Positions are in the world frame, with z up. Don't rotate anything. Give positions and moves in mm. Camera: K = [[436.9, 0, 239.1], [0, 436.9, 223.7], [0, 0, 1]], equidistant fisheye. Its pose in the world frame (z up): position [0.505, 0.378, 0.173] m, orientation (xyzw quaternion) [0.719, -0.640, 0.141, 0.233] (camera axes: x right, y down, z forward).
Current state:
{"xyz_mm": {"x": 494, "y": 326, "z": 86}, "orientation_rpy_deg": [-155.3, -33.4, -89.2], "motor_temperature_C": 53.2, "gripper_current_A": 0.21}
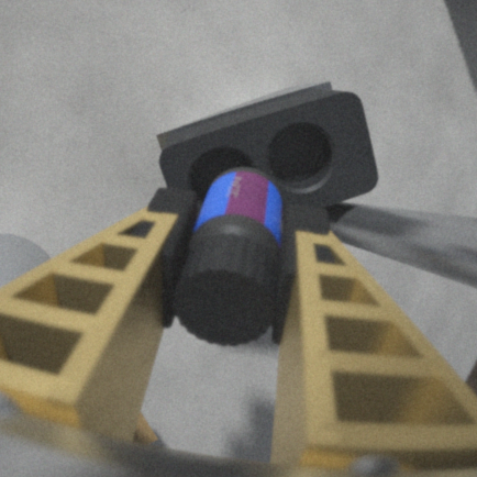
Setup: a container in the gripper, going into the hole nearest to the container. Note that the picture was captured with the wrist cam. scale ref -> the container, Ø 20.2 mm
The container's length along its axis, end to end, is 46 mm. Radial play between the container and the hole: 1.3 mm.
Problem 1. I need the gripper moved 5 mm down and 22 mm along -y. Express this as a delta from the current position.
{"x": 0, "y": -22, "z": -5}
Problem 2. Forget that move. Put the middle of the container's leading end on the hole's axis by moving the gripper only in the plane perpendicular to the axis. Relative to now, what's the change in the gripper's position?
{"x": -3, "y": 3, "z": -2}
